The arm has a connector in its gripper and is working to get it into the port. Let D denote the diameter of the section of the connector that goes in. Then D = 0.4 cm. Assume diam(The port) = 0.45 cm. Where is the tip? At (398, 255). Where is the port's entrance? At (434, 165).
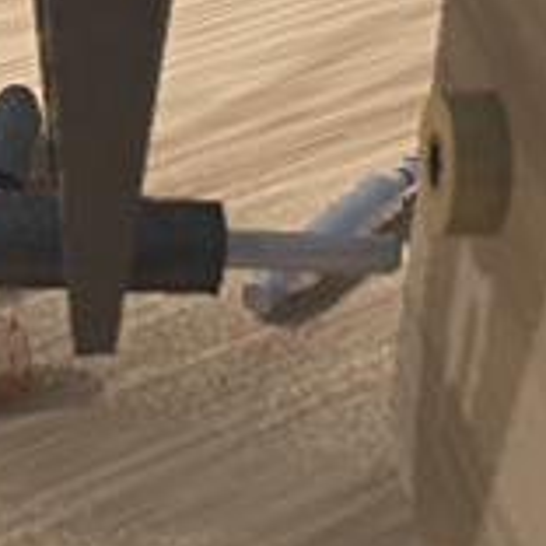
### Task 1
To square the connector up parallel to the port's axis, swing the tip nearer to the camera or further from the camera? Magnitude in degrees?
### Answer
Nearer, 2°

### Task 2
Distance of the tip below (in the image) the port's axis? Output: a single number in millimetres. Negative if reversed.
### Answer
8.7

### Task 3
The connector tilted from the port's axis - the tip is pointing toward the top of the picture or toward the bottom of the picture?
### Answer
Down

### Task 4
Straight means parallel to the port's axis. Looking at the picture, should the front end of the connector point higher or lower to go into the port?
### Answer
higher

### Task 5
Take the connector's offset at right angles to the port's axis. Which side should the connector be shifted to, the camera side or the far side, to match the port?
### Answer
The camera side, 2.9 mm.

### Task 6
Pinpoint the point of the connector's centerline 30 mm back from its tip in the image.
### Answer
(95, 243)

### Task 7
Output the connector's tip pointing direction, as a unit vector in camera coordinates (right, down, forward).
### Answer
[0.99, 0.04, 0.12]

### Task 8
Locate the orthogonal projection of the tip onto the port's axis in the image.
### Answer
(404, 165)

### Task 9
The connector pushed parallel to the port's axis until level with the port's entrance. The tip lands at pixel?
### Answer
(428, 254)
